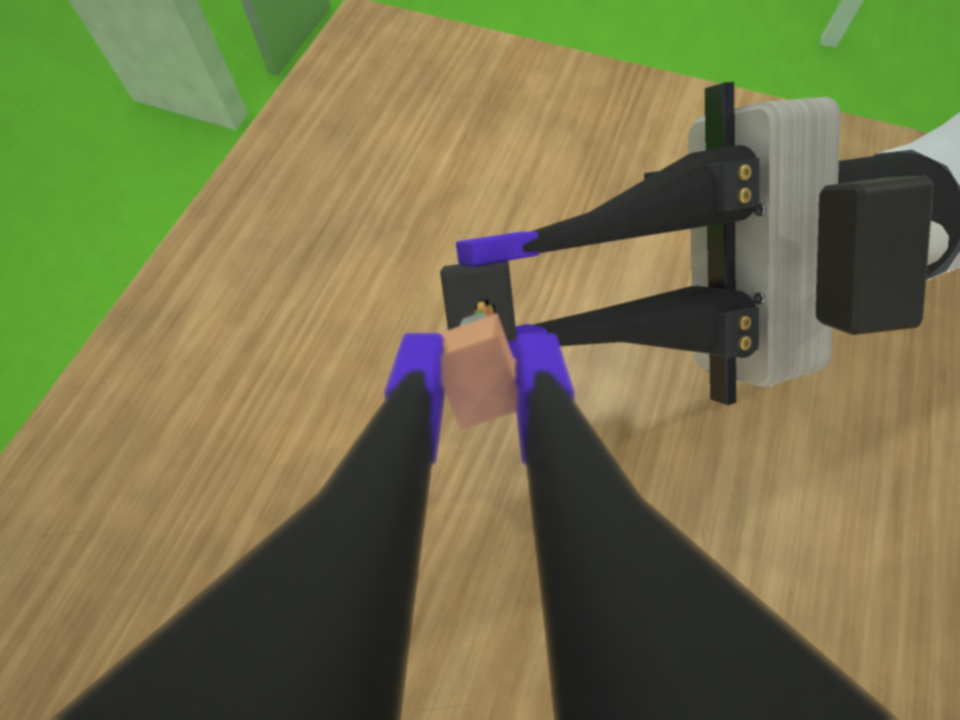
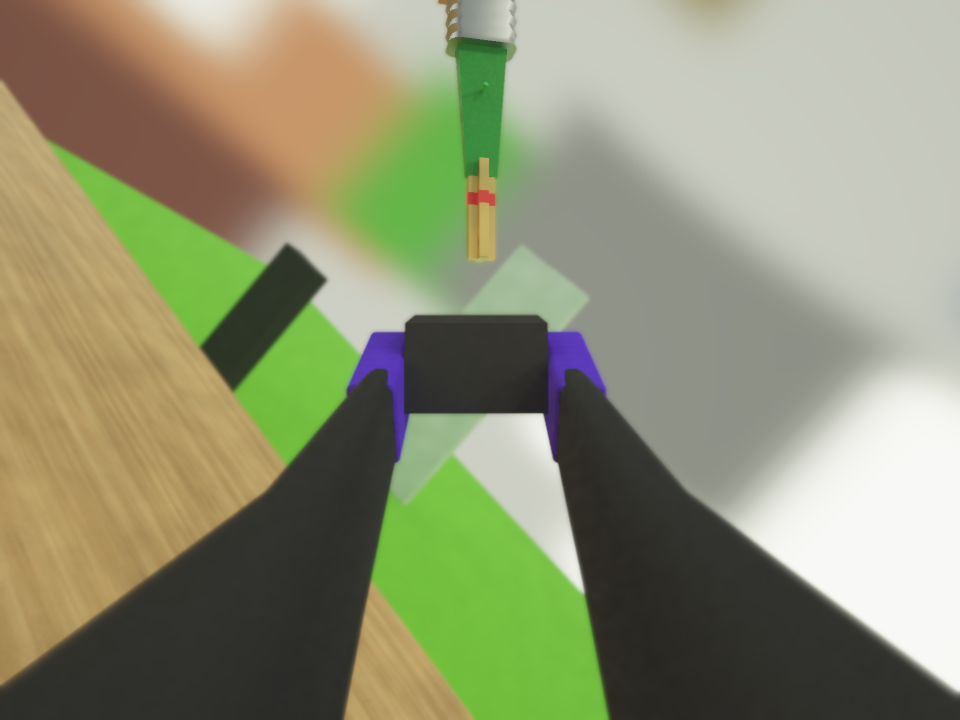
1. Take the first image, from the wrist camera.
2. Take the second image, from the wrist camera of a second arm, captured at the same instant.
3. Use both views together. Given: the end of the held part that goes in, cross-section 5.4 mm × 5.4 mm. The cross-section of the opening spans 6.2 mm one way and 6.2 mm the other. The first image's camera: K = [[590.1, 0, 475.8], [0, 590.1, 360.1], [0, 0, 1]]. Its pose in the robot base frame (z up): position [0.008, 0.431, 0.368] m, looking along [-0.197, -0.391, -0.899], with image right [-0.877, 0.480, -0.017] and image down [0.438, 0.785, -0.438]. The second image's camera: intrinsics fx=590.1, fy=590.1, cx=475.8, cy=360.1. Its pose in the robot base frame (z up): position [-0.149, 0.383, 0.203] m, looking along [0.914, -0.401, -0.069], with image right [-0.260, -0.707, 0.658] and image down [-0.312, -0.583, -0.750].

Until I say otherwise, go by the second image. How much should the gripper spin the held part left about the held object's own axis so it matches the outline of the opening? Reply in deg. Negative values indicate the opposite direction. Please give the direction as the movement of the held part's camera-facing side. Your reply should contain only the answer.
+13
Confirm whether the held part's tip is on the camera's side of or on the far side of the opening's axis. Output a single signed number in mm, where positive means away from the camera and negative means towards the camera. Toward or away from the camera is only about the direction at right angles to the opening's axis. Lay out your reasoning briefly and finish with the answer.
Tip at (480, 259), opening at (470, 318)
Gap along the axis ≈ 11.5 mm
Pushed straight in, it lands at (480, 318)
Its miss has a component of 0.0 px away from the camera
Scale that way ≈ 0.46 px/mm
Offset = 0.0 / 0.46 = 0.0 mm
Answer: 0.0
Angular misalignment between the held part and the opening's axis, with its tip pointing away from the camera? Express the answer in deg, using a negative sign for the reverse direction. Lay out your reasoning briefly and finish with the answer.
Tip at (480, 259)
30 mm back along its center line: (480, 107)
If it were straight, that would be at (480, 107)
The difference has a component of 0.0 px away from the camera
At about 2.27 px/mm, that's 0.0 / 2.27 = 0.0 mm
Its rear end leans asin(0.0 / 30) = 0° that way
Answer: 0
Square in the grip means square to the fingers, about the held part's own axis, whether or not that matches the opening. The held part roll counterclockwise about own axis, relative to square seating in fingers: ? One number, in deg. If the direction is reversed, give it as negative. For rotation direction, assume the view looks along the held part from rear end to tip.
+20
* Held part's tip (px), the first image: (483, 310)
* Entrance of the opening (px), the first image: (485, 309)
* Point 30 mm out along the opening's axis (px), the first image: (484, 329)
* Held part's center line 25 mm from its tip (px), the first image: (482, 327)
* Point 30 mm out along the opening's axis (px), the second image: (470, 165)
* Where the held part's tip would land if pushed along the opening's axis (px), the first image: (484, 303)
